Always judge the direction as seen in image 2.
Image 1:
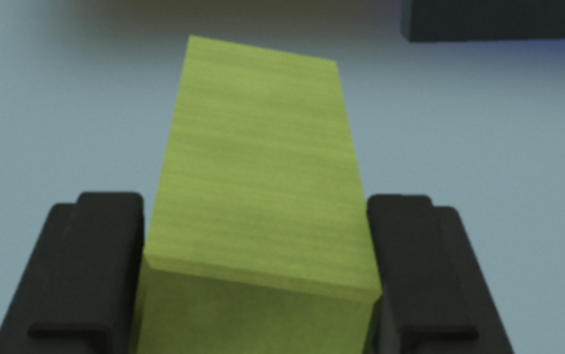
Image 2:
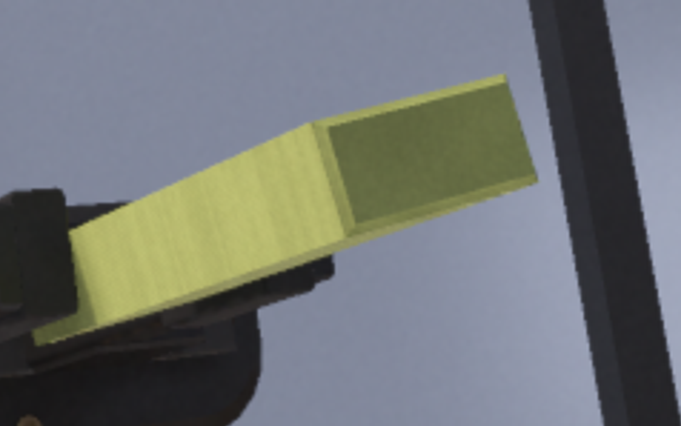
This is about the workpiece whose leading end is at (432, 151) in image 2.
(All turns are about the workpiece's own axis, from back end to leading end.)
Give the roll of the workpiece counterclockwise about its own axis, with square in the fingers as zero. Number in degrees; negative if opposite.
9.6
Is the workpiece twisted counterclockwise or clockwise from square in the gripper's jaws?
counterclockwise
